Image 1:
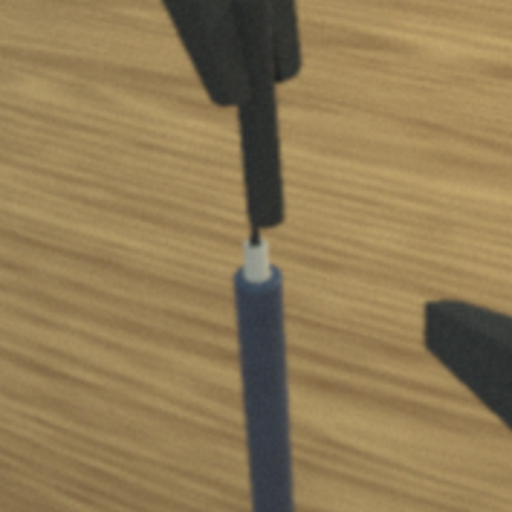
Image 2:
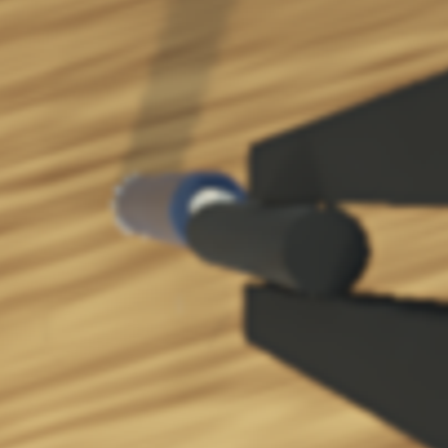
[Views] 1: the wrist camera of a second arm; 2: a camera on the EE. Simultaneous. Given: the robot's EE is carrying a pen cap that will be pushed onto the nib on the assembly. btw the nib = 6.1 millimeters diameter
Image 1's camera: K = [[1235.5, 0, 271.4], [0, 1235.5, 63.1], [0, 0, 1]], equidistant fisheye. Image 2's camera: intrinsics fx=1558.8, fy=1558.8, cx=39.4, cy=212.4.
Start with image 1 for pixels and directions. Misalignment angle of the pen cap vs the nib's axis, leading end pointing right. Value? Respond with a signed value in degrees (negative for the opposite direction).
1
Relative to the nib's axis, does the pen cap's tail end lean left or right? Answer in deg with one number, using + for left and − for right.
1
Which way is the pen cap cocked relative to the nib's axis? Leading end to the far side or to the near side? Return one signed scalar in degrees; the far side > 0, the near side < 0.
-2
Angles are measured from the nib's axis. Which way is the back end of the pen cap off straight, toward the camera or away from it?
Away from the camera, by 2°.
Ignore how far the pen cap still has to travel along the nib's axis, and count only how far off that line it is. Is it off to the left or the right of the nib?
right
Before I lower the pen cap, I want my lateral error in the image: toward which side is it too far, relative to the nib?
The right.
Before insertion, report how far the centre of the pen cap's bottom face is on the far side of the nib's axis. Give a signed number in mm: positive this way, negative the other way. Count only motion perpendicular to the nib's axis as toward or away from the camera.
1
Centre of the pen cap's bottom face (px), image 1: [266, 219]
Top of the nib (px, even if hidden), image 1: [254, 223]
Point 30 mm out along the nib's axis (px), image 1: [246, 112]
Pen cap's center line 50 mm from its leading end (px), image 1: [250, 24]
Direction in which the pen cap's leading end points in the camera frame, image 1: [0.07, 0.90, 0.43]
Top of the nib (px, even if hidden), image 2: [227, 213]
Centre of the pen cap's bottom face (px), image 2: [217, 232]
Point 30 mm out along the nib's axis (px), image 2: [269, 216]
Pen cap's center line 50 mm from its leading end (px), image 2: [309, 248]
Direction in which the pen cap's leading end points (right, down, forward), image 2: [-0.08, -0.02, 1.00]
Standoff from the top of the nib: 0 mm
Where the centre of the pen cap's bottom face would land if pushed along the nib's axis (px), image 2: [217, 232]
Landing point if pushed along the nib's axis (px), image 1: [266, 220]
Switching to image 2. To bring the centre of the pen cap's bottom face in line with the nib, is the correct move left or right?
Right
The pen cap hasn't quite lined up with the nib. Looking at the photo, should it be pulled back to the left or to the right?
It should be pulled back to the right.
